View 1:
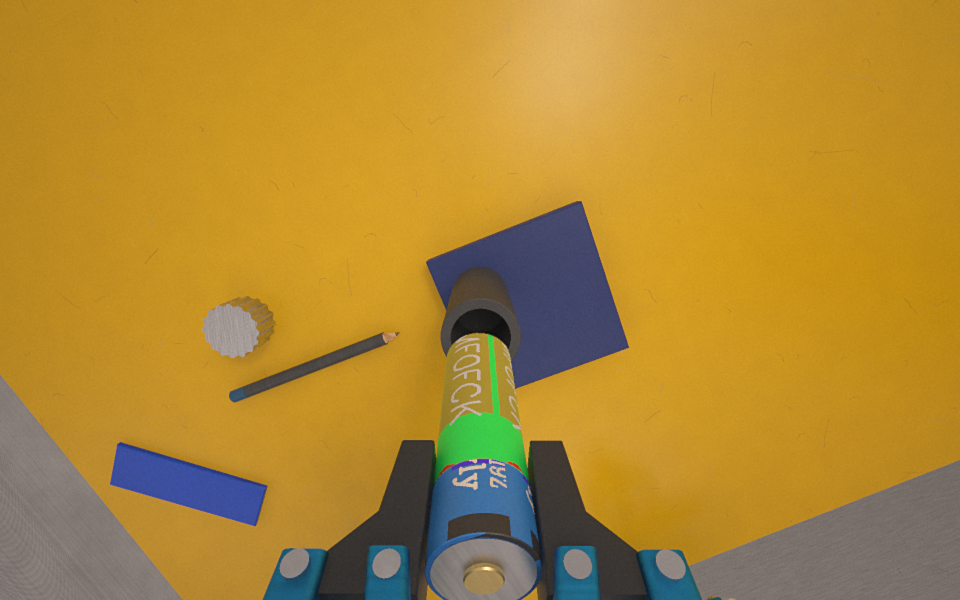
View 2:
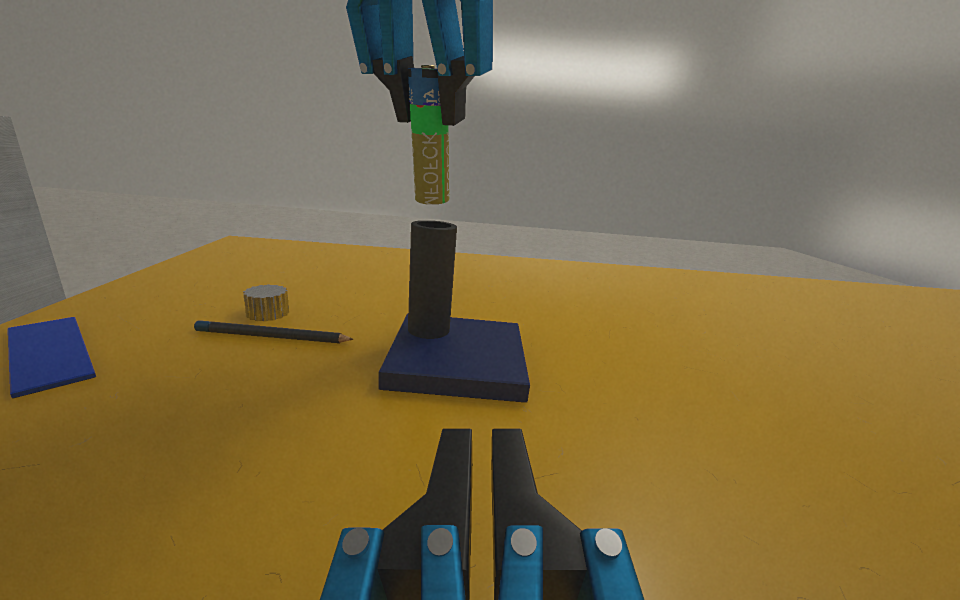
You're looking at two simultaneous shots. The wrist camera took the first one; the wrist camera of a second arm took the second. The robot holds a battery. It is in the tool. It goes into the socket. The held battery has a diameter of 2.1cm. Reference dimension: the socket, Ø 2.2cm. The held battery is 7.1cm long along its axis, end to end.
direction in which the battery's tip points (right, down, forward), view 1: [-0.02, -0.41, 0.91]
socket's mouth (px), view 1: (480, 337)
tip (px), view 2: (432, 199)

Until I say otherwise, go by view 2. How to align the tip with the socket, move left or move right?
right
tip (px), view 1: (478, 360)

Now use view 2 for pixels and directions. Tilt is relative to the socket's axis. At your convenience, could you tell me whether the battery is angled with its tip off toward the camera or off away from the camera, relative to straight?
Away
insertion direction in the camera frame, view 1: [0.00, -0.23, 0.97]
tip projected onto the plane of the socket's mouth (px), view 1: (478, 345)
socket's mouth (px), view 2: (434, 224)

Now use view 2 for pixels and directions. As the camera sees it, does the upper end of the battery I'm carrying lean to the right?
No
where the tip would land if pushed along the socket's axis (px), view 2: (431, 224)
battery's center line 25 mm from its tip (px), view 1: (479, 410)
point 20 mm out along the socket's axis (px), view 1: (481, 357)
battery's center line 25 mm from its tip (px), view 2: (430, 157)
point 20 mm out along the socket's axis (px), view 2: (436, 192)

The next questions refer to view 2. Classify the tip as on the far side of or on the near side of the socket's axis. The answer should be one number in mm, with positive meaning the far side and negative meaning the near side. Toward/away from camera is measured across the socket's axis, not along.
-2.0

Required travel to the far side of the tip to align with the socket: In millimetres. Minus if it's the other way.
2.0
